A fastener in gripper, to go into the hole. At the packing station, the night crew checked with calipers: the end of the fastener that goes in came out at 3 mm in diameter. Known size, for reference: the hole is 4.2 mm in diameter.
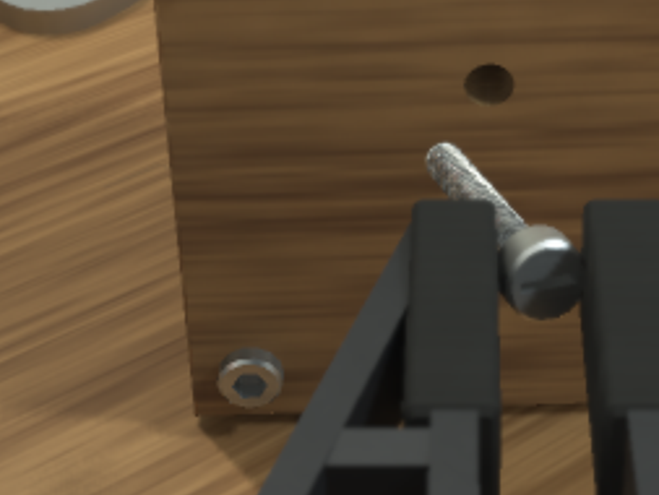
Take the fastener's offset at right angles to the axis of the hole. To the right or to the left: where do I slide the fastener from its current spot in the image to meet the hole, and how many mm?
To the right, 4 mm

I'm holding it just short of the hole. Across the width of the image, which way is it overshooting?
To the left.

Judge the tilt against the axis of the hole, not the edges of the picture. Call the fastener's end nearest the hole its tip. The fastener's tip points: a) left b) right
a

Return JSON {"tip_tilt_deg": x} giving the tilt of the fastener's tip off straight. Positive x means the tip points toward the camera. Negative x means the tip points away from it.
{"tip_tilt_deg": -13}

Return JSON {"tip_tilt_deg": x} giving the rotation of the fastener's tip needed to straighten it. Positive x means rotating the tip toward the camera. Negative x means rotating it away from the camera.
{"tip_tilt_deg": 13}

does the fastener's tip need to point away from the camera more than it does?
no
